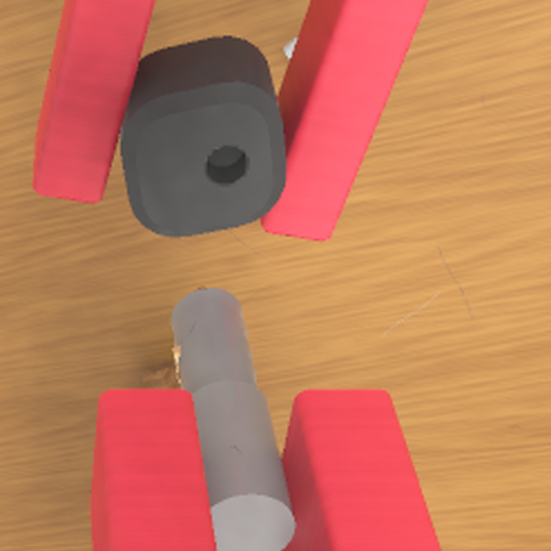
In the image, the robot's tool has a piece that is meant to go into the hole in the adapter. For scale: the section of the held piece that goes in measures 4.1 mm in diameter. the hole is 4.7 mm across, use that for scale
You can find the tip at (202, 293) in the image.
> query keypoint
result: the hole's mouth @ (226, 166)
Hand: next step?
Swing the piece's back end 2° left and 4° towards the camera, pivoting on its tip. Move the piece 4.6 mm right and 9.1 mm towards the camera. Then guide it straight in.
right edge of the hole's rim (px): (247, 162)
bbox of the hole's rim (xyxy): [206, 146, 247, 185]
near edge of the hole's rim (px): (224, 147)
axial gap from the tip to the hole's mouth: 12.0 mm
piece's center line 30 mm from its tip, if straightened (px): (218, 448)
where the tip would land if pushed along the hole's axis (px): (196, 243)
